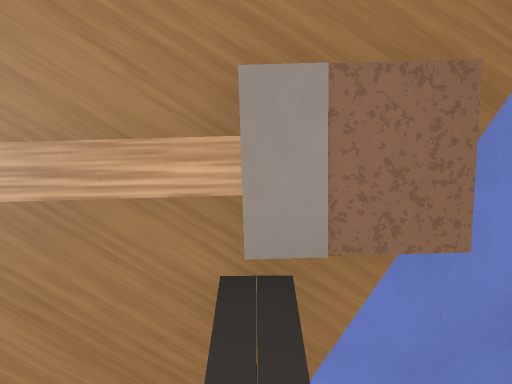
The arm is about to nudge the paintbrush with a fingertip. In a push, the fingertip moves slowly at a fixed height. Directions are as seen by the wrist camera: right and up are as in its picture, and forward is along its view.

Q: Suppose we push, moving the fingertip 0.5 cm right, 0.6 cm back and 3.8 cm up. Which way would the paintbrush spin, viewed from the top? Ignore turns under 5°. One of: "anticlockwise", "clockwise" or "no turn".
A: no turn
